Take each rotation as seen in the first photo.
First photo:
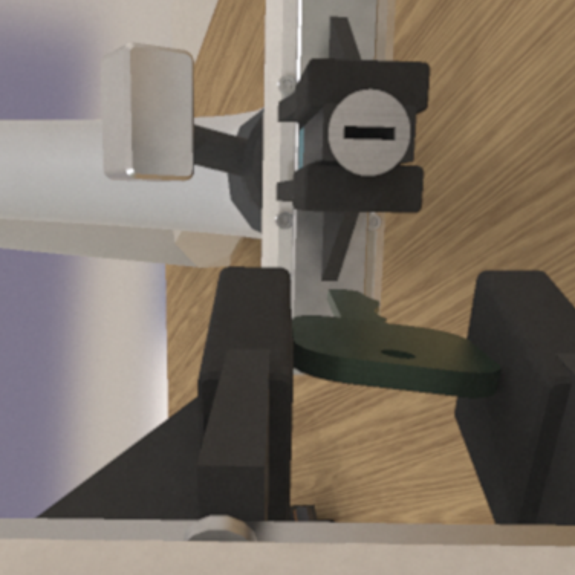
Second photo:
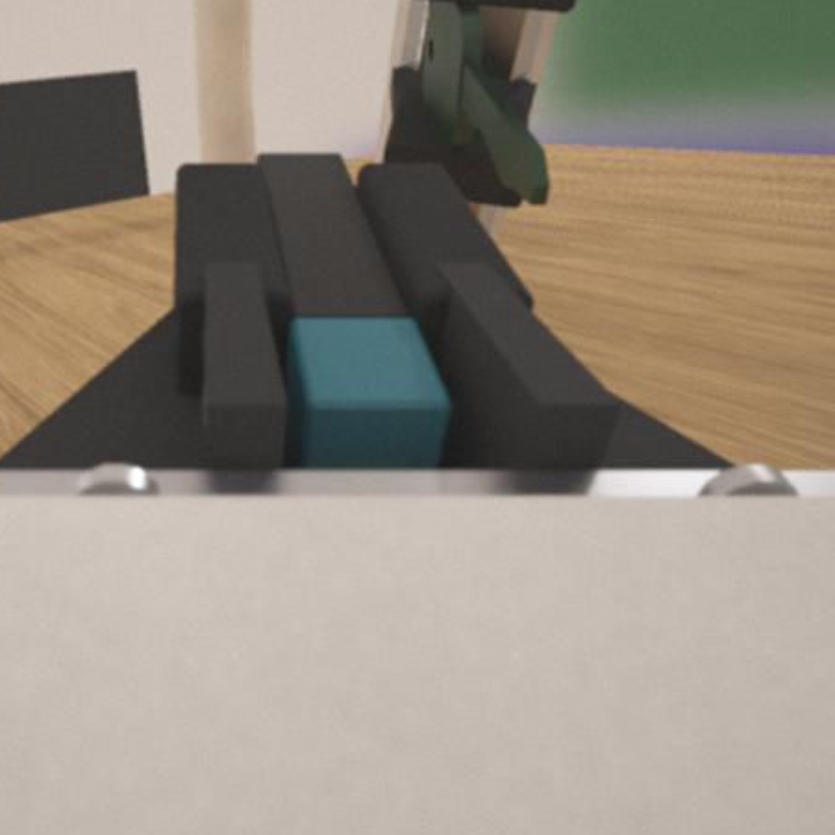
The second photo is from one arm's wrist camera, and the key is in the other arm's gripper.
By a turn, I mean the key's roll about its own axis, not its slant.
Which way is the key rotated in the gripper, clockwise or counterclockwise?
clockwise
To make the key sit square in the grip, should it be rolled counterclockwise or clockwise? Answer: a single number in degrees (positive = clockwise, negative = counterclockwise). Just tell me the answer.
-6
